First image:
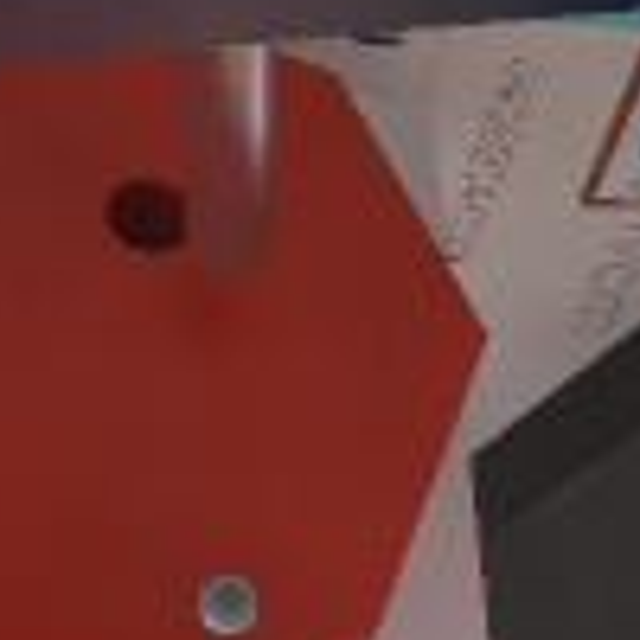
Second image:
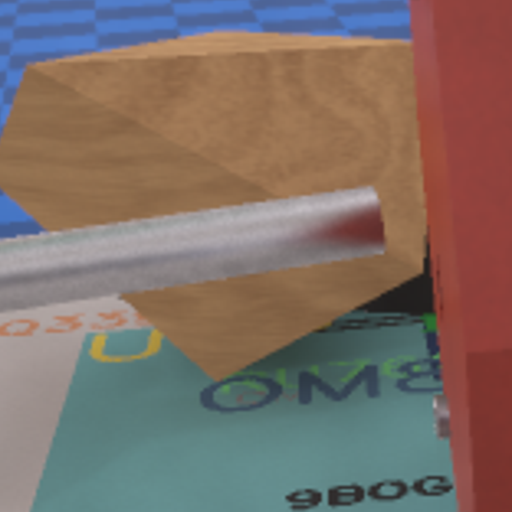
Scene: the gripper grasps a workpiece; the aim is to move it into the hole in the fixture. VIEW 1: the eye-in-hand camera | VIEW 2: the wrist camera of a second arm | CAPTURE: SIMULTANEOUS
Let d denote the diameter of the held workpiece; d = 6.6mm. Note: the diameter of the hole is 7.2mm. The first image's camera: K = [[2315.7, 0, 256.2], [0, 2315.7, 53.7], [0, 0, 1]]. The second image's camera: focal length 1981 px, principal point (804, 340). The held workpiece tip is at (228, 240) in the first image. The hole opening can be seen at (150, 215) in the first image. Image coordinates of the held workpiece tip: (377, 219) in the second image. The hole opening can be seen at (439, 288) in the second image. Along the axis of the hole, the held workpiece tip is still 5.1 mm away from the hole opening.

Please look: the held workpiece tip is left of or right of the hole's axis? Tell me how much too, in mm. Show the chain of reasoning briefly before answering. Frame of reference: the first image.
Tip at (228, 240), hole at (150, 215)
Gap along the axis ≈ 5.1 mm
Pushed straight in, it lands at (219, 278)
Its miss has a component of 81.6 px right
Scale that way ≈ 12.65 px/mm
Offset = 81.6 / 12.65 = 6.5 mm
Answer: 6.5 mm right
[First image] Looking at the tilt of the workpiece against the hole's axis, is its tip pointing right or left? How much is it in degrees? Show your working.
Tip at (228, 240)
20 mm back along its center line: (226, 66)
If it were straight, that would be at (271, 74)
The difference has a component of 45.7 px left
At about 14.22 px/mm, that's 45.7 / 14.22 = 3.2 mm
Its tail end leans asin(3.2 / 20) = 9° that way, so its tip points right
Answer: 9 degrees right
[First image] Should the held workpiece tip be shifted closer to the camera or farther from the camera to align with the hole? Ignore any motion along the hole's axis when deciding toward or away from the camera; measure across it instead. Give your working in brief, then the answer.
The first image: tip at (228, 240), hole at (150, 215)
The second image: tip at (377, 219), hole at (439, 288)
Let g be the gap along the axis, d the offset away from the first image's camera, and s the offset to the right in the first image
s ≈ 6.5 mm
In the first image it looks -0.7 mm out along the axis: 0.6 g + 0.8 d - 0.02 s = -0.7
In the second image it looks 5.2 mm out along the axis: 1.0 g + 0.01 d + 0.03 s = 5.2
Solving: g = 5.0 mm, d = -4.5 mm
Answer: farther
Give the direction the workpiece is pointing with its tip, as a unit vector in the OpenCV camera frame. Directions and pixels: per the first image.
[0.00, 0.67, 0.74]
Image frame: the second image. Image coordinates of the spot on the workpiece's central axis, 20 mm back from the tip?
(161, 252)
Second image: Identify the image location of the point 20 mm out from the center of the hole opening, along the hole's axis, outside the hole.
(221, 306)
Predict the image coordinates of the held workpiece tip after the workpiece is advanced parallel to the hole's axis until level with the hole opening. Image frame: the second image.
(431, 215)
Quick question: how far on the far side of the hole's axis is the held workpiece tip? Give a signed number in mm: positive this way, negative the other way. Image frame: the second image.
3.6
